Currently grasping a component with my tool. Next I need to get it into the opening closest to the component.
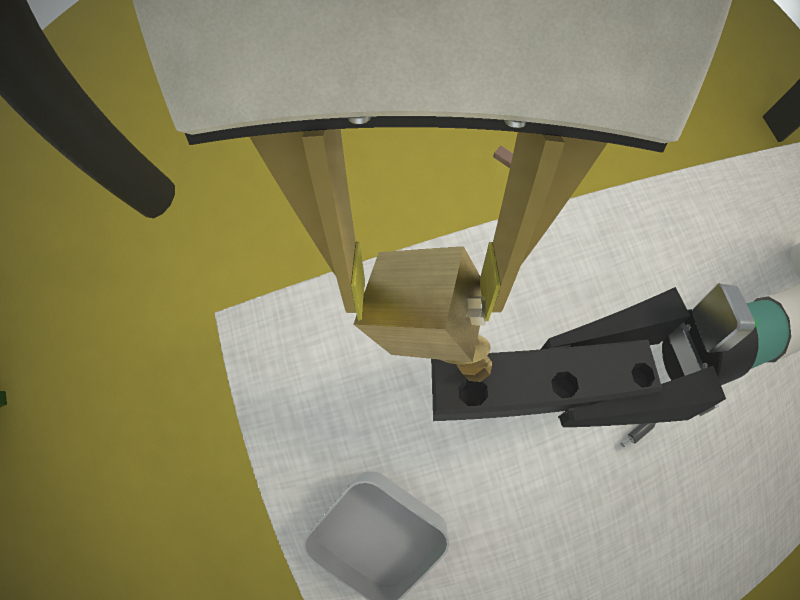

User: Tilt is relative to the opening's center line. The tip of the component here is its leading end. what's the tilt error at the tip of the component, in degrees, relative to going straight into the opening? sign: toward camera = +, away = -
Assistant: -7°

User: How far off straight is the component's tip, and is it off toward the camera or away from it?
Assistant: 7°, away from the camera

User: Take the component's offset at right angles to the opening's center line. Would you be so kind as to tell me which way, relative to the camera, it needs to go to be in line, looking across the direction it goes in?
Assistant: Toward the camera

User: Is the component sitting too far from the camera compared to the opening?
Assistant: Yes

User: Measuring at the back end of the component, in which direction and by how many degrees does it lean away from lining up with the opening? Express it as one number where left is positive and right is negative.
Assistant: +21°
